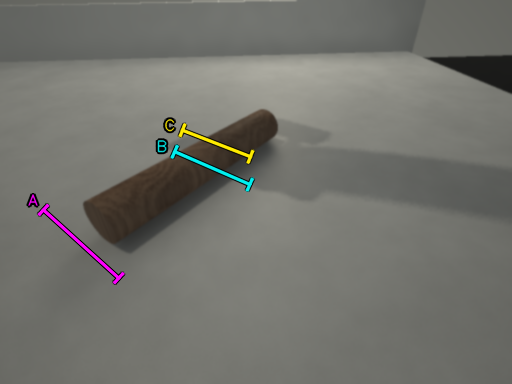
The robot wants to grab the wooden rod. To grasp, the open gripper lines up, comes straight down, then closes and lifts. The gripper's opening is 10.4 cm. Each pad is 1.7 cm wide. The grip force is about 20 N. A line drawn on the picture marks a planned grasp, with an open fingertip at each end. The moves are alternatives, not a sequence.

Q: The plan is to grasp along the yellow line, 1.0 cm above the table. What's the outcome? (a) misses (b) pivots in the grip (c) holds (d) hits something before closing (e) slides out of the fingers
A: c

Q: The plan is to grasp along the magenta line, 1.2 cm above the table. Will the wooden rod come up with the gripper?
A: No.

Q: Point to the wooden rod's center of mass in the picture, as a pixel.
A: (202, 161)
